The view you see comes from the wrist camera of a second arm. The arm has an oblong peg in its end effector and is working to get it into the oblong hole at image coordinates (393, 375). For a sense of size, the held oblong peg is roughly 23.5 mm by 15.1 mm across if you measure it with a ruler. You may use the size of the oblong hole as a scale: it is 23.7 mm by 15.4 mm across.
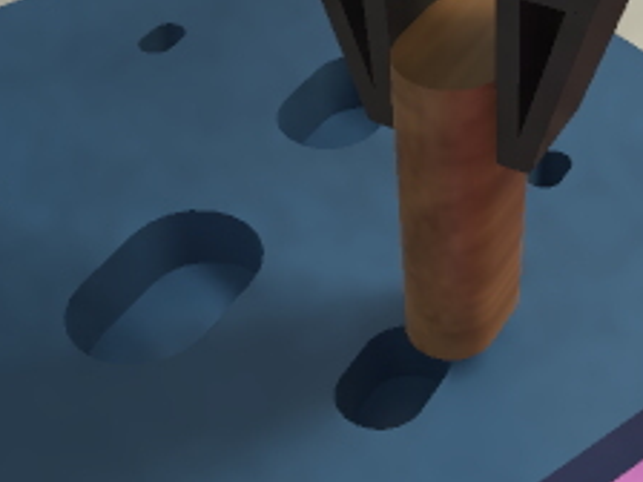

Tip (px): (463,310)
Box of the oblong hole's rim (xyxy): [334, 326, 451, 429]
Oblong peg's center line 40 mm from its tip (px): (464,97)
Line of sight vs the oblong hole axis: 42°
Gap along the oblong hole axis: 4 mm
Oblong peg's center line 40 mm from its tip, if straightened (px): (464,97)
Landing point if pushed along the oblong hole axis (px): (463,326)
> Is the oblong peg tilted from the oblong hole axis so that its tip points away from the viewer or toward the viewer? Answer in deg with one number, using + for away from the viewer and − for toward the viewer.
0
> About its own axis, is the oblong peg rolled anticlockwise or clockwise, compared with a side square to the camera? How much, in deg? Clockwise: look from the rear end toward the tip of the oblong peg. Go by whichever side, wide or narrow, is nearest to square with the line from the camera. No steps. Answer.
Clockwise, 27°
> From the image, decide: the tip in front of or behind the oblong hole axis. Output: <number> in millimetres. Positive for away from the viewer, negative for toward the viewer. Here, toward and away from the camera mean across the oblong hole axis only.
11
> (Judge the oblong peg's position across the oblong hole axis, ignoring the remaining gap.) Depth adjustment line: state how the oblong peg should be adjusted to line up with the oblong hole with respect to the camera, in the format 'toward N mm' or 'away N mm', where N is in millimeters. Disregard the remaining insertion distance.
toward 11 mm
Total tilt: 0°
